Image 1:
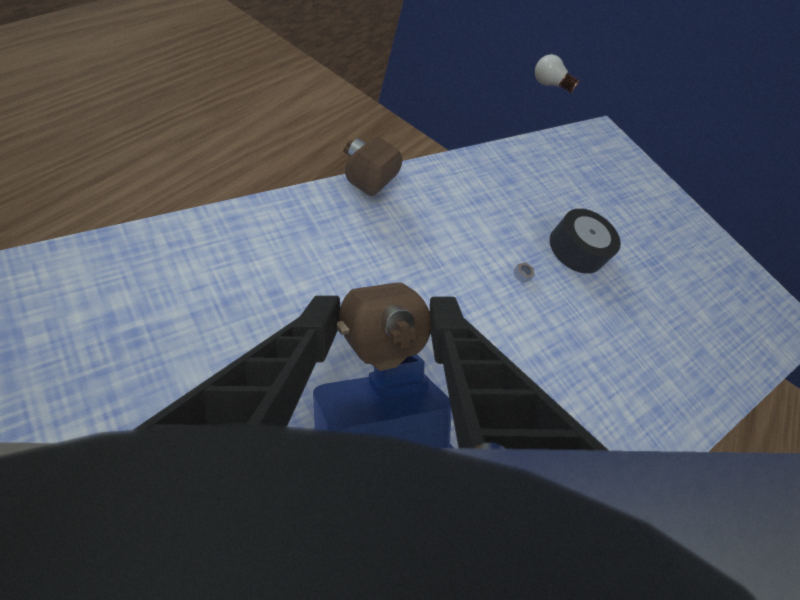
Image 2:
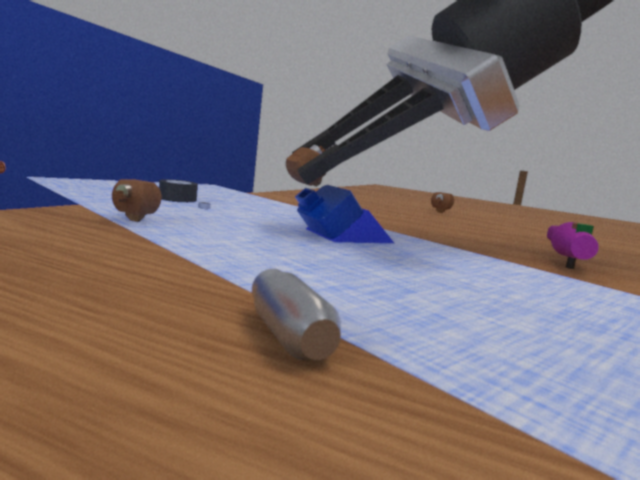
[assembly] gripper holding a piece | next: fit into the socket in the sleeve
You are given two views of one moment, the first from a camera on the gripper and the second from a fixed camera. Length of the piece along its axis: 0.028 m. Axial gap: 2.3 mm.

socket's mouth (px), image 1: (398, 359)
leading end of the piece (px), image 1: (386, 366)
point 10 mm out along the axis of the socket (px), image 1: (399, 334)
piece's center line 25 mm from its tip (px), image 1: (383, 299)
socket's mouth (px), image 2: (304, 193)
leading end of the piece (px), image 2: (316, 184)
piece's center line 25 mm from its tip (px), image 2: (300, 157)
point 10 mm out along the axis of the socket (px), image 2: (297, 183)
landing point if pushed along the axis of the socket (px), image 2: (318, 187)
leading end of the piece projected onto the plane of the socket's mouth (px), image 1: (386, 372)

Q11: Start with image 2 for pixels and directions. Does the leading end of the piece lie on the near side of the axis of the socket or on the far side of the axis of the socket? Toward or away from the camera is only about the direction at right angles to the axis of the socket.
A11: near side

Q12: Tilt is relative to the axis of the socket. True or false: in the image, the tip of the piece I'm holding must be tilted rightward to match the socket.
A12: True

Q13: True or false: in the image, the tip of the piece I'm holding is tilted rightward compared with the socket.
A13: False

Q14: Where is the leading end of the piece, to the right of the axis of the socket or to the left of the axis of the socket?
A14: right

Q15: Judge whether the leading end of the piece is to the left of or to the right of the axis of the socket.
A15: right
